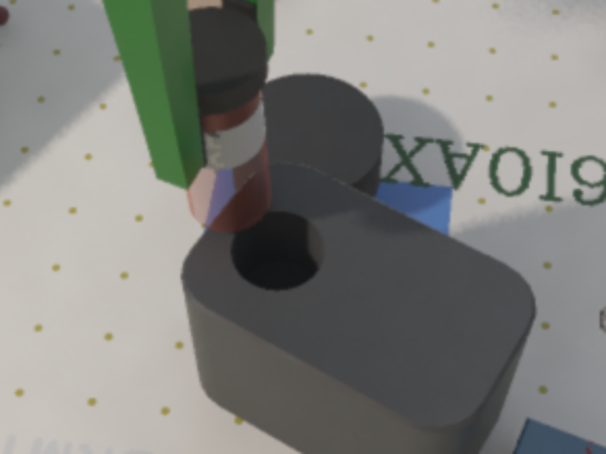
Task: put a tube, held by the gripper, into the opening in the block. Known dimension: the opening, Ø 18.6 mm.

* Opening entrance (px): (277, 250)
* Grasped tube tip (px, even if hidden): (230, 200)
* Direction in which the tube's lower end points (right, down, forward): [0.03, 0.52, 0.85]
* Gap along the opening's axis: 0 mm
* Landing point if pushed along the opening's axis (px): (230, 201)
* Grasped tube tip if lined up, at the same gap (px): (277, 249)
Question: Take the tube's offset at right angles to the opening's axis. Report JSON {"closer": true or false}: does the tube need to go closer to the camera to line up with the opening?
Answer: {"closer": true}
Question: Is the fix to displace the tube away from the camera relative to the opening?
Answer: No
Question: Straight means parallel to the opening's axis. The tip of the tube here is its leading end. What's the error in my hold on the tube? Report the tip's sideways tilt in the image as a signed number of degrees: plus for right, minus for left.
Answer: 2°
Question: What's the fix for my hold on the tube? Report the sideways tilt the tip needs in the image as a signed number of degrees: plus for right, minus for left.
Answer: -2°
